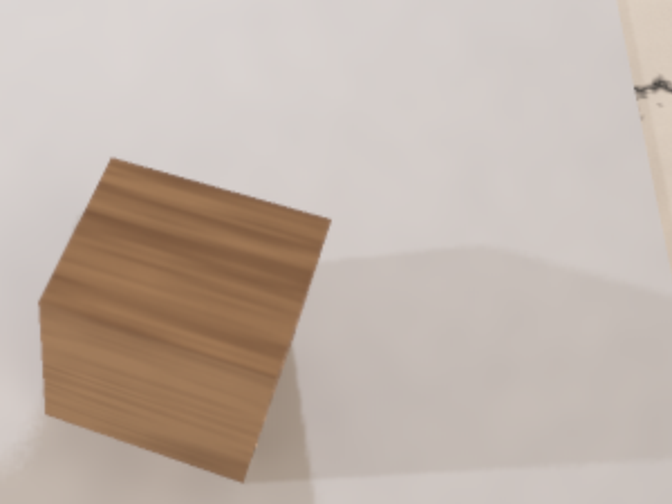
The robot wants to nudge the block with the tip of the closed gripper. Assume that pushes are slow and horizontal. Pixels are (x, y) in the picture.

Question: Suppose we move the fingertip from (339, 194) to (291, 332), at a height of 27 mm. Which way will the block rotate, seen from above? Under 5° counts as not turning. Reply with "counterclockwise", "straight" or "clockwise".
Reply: clockwise
